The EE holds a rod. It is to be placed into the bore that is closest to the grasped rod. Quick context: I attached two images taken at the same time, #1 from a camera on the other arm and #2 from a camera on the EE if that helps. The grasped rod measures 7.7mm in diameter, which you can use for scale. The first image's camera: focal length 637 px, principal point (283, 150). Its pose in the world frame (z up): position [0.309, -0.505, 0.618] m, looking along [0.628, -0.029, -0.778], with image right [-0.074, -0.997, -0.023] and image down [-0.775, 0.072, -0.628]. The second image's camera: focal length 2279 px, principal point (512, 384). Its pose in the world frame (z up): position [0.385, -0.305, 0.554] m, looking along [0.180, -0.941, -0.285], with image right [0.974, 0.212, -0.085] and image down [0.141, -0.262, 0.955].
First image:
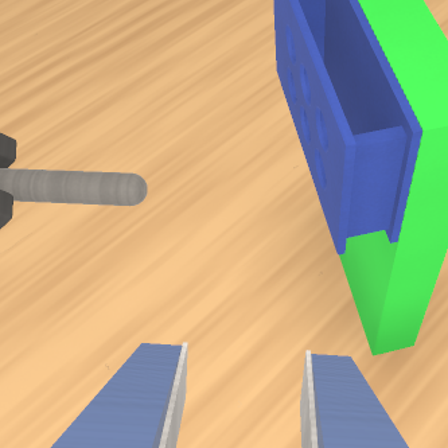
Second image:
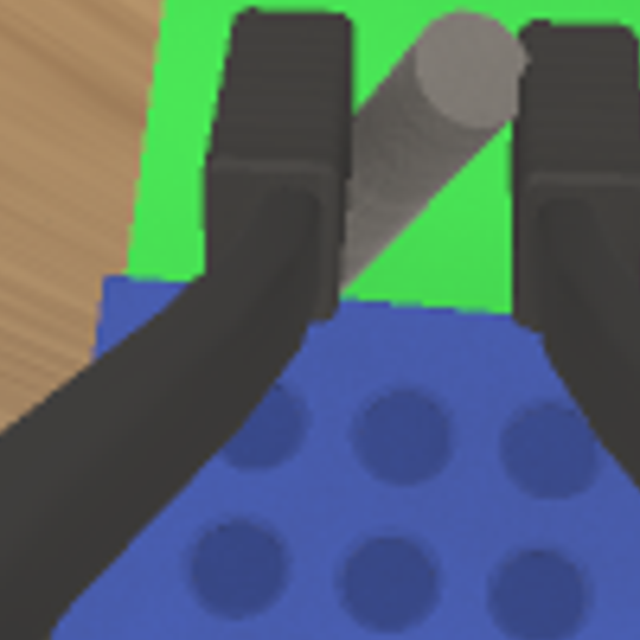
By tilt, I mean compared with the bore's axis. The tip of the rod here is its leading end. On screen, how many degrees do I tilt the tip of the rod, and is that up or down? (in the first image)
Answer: 13°, up
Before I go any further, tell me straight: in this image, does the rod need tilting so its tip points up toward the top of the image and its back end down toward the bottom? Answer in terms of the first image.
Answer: Yes
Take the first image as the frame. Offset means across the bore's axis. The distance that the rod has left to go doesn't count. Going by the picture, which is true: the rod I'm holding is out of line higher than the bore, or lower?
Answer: higher
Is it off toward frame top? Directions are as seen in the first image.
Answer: Yes
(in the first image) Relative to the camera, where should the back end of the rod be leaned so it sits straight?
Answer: Toward the camera
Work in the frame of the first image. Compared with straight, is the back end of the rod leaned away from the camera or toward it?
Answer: Away from the camera
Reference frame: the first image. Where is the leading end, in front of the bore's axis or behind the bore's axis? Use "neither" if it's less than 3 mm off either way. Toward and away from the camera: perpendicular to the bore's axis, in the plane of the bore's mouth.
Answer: neither
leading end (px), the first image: (146, 190)
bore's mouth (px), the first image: (320, 169)
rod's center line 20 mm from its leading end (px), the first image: (64, 186)
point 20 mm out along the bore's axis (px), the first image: (238, 185)
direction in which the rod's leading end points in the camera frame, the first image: [0.99, 0.03, -0.11]
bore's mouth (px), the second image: (255, 418)
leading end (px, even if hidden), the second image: (262, 302)
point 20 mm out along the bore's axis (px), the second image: (243, 358)
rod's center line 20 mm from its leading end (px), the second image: (340, 216)
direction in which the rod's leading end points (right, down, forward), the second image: [-0.38, 0.28, 0.88]
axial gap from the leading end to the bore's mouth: 41 mm
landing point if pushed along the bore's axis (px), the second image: (283, 437)
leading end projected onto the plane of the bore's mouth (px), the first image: (317, 155)
